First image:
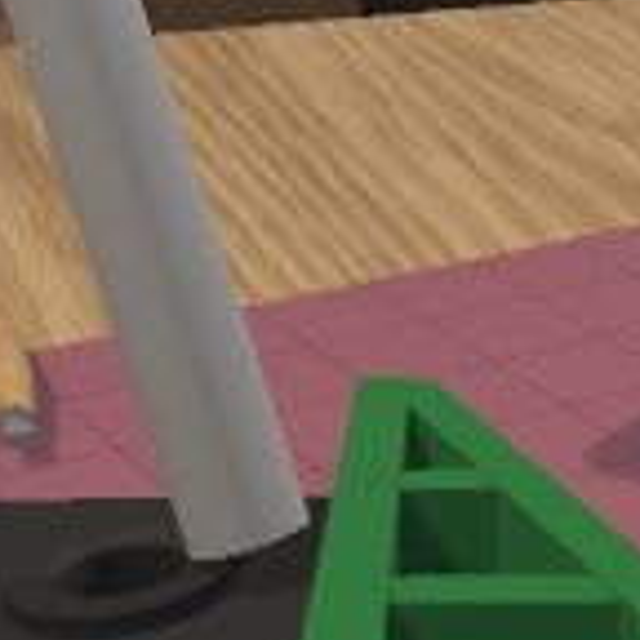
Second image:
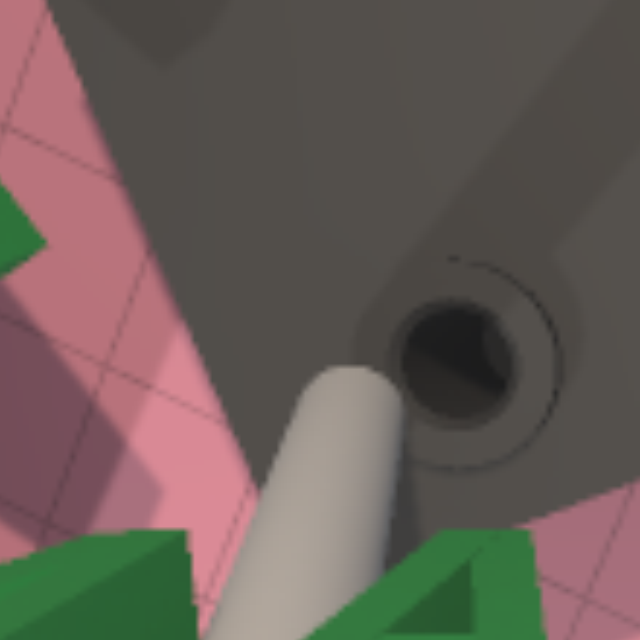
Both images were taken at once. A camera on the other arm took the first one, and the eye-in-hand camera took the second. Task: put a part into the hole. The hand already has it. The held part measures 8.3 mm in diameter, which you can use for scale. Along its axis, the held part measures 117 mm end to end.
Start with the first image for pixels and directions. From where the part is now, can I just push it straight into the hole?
No. Tilt the part's tail end 8° right and 12° closer to the camera, pivoting on its tip. Shift the part 9 mm left and 3 mm farther from the camera. Then slide it straight in.
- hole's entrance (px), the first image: [121, 561]
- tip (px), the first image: [249, 536]
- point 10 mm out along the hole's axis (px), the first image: [95, 423]
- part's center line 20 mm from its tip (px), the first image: [153, 248]
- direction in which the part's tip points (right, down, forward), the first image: [0.29, 0.94, 0.19]
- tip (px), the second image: [351, 417]
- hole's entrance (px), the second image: [453, 364]
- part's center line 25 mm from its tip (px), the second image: [336, 470]
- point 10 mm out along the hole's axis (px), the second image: [418, 375]
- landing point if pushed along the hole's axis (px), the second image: [355, 415]
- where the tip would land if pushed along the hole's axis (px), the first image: [252, 553]
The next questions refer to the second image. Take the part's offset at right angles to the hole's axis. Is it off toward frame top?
No
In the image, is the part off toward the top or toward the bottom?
Bottom
